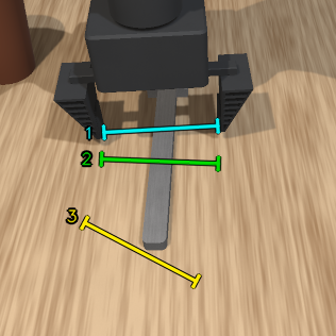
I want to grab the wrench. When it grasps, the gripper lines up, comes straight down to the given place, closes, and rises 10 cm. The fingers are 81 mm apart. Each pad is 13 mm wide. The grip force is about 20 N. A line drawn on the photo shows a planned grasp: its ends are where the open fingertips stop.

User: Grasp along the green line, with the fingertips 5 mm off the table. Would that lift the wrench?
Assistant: Yes
